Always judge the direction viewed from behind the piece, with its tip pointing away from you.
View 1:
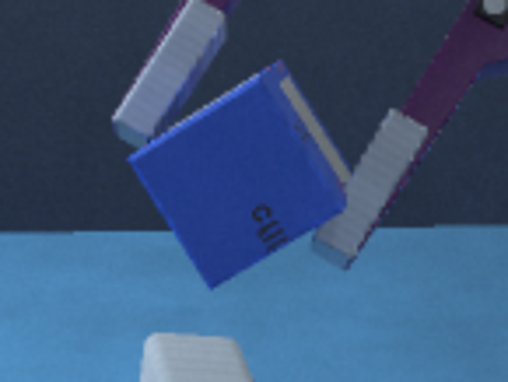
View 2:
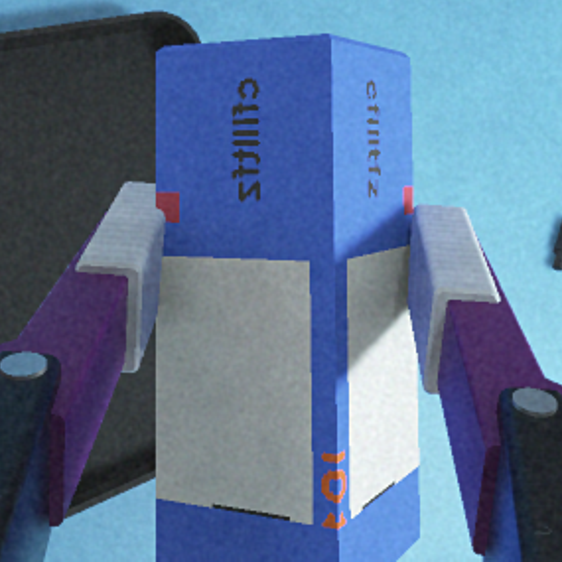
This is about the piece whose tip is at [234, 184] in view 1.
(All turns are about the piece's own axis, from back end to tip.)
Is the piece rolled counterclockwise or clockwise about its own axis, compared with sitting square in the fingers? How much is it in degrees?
28° counterclockwise
